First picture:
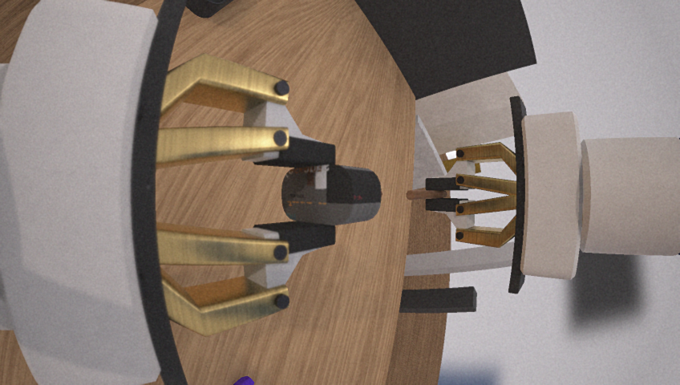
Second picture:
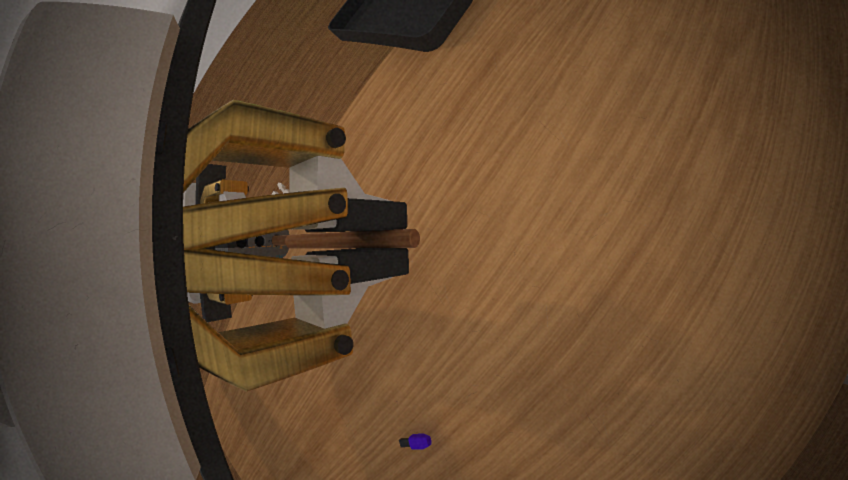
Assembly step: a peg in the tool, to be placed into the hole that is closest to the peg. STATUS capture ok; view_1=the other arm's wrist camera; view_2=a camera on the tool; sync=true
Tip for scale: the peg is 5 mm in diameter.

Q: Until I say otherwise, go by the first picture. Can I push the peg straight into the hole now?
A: Yes. It's lined up and straight, so guide it straight in.
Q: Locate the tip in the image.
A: [410, 195]
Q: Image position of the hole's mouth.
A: [363, 195]
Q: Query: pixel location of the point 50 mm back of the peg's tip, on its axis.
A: [441, 194]
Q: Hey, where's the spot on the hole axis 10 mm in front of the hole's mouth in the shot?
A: [377, 195]
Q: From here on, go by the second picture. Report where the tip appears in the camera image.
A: [290, 241]
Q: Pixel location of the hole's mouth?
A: [242, 242]
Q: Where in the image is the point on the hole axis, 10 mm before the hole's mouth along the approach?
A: [251, 241]
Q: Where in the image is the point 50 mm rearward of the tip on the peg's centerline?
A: [399, 238]
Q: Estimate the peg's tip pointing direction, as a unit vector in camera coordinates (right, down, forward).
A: [-0.86, 0.02, 0.51]
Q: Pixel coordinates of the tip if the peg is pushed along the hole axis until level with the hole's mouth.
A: [242, 242]
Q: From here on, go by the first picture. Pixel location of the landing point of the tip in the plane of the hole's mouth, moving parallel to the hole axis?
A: [363, 196]
